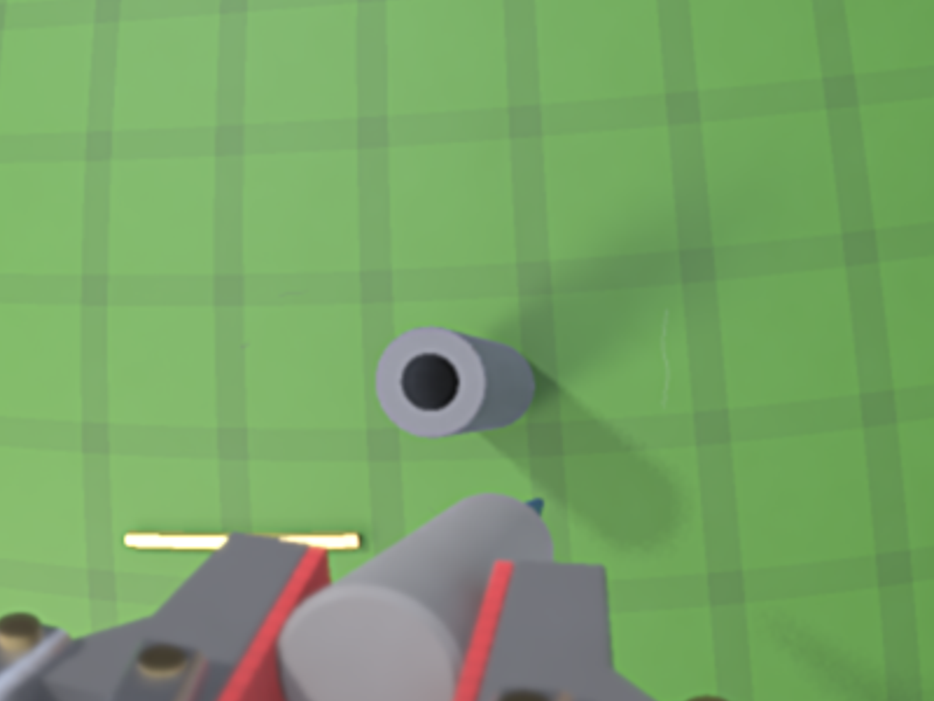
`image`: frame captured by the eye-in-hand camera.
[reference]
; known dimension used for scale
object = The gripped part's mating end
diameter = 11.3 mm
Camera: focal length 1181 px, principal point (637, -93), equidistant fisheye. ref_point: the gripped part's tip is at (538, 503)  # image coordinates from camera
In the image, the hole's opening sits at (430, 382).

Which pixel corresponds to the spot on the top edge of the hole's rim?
(430, 352)

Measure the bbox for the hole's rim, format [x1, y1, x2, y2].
[400, 352, 459, 411]

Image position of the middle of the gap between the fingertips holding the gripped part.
(416, 615)

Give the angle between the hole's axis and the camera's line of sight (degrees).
13

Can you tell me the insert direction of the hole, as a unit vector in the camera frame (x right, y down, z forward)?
[0.06, 0.40, 0.92]

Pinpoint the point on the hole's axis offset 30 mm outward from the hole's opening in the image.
(394, 379)

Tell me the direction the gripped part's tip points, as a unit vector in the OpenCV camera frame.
[0.04, 0.36, 0.93]

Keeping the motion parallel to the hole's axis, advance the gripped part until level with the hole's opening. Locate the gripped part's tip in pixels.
(547, 497)

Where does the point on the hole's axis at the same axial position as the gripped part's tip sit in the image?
(414, 381)

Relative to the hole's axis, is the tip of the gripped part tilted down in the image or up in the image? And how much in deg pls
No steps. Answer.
3° up

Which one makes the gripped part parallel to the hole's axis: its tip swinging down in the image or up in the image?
down

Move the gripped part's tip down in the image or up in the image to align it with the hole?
up

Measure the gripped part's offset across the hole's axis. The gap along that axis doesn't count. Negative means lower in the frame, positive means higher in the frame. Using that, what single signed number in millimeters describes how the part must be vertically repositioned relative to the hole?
+24.0 mm
